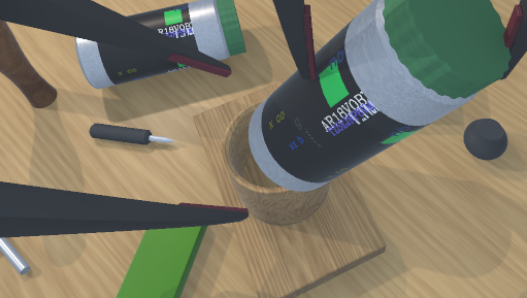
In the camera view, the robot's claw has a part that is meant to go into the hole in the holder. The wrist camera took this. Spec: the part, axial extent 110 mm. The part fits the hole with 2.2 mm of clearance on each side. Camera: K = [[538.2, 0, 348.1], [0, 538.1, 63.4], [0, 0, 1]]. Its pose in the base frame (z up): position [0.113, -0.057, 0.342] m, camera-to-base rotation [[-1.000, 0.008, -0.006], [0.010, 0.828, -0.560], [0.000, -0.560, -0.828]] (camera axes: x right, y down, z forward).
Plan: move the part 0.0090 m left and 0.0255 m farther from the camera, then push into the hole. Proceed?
Not yet. Tilt the part's top 32.1 degrees left and 10.8 degrees farther from the camera, pivoting on its lower end. Then make that move, and push it straight in.
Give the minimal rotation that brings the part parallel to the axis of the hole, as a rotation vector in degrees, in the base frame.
[1, 34, 0]
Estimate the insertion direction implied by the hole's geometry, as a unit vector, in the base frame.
[0.00, 0.00, -1.00]
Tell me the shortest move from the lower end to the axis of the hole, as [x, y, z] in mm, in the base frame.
[15.2, -22.3, 0.0]
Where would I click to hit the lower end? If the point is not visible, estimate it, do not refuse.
(293, 142)
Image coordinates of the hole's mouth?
(274, 142)
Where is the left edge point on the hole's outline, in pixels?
(228, 153)
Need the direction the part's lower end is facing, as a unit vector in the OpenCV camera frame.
[-0.55, 0.46, 0.70]
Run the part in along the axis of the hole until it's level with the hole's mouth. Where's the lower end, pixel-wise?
(300, 180)
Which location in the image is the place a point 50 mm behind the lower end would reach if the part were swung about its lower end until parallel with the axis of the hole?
(282, 85)
